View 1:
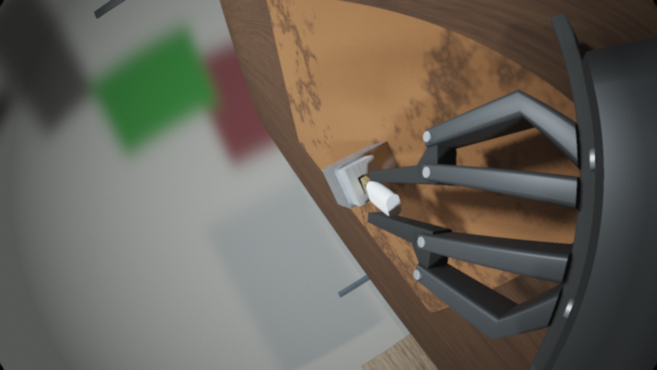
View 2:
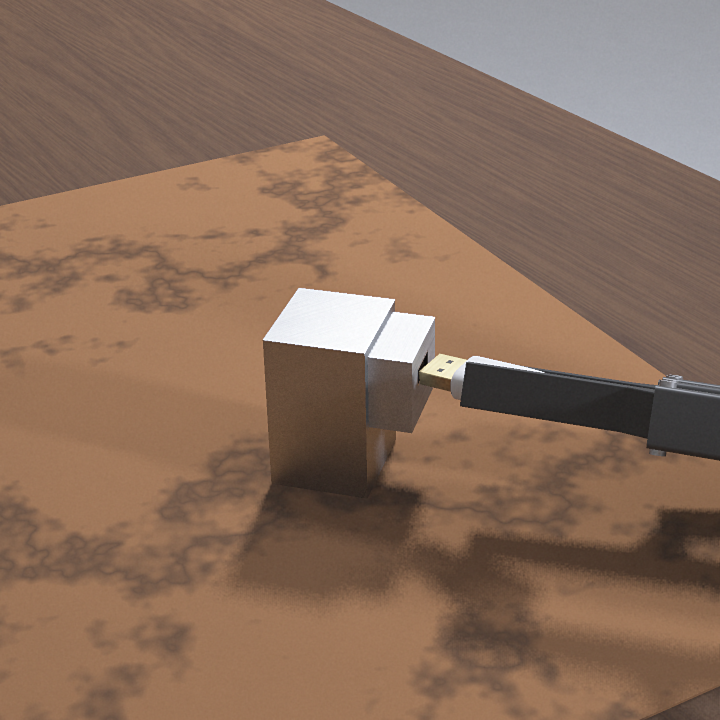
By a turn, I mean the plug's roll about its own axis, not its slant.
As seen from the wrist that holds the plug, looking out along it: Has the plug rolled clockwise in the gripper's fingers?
No
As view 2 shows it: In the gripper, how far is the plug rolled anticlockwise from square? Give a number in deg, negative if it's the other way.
31
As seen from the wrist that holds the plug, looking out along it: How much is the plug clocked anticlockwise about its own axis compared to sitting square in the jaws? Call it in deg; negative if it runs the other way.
31
